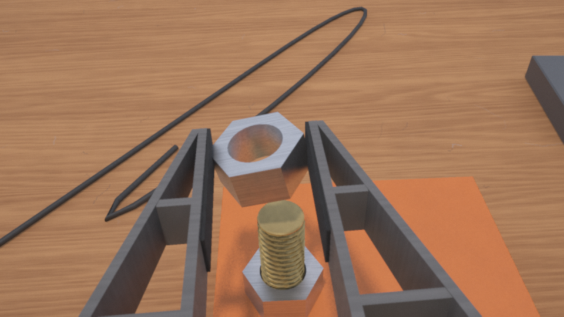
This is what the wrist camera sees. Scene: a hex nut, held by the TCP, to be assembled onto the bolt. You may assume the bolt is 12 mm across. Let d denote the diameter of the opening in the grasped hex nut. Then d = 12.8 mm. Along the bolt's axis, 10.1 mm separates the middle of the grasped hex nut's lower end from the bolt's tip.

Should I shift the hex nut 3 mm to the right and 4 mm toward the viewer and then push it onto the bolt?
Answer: No. Tilt the hex nut's upper end 11° to the right, pivoting on its leading end. Then make that move, and push it straight on.
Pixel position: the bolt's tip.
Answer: (280, 215)
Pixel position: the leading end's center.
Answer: (265, 174)
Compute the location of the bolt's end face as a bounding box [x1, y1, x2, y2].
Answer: [257, 199, 304, 234]
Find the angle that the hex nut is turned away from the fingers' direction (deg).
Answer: 88
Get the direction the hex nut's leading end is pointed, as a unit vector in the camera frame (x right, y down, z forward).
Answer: [0.21, 0.72, 0.66]
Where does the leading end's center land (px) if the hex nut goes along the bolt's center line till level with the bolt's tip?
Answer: (267, 203)
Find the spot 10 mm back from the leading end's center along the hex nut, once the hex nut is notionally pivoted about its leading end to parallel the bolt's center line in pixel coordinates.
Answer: (263, 141)
